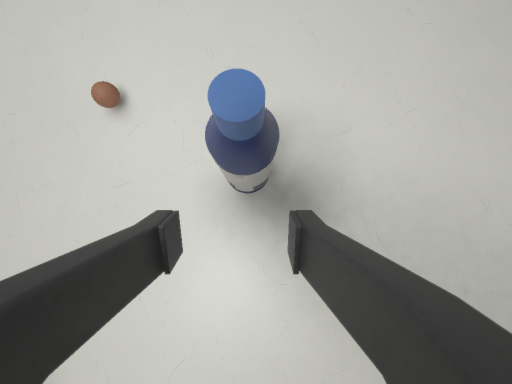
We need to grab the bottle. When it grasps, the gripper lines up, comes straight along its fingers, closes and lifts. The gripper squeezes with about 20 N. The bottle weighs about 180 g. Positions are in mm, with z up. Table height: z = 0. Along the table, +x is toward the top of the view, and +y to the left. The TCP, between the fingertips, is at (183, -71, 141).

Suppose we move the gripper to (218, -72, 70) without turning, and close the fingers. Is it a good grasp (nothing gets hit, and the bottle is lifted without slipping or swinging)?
No.
